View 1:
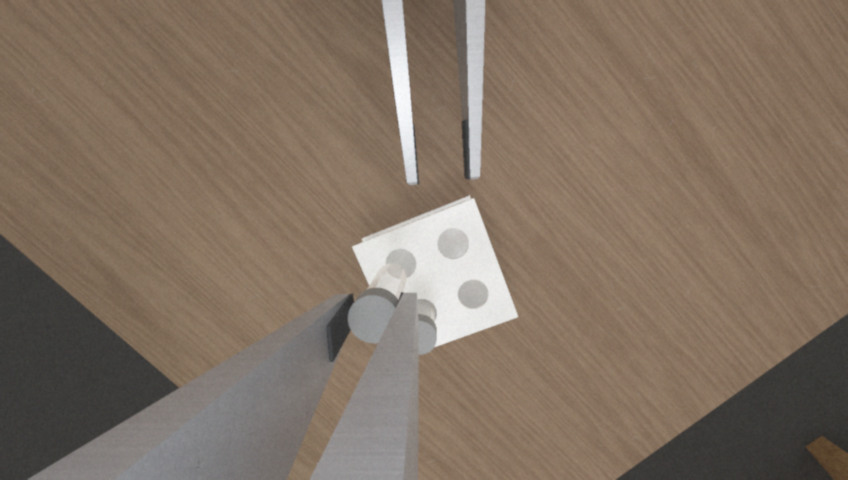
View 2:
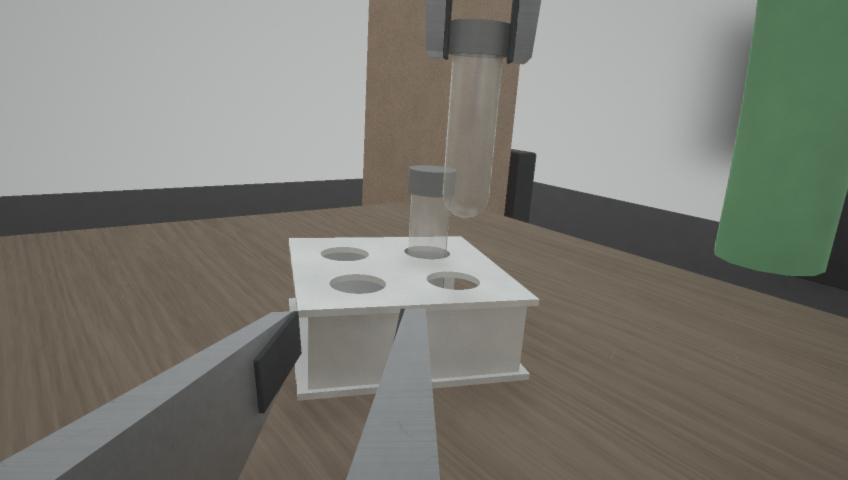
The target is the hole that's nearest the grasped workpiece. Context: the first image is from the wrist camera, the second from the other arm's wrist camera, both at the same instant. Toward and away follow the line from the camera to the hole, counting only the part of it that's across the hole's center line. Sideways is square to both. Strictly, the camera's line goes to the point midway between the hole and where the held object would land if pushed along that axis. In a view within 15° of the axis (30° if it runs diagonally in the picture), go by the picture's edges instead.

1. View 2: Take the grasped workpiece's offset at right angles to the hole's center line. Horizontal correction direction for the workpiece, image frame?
left
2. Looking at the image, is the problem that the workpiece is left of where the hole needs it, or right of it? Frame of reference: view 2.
It's right of it.
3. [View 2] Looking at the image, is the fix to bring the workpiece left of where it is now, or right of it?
The fix is to bring it left.
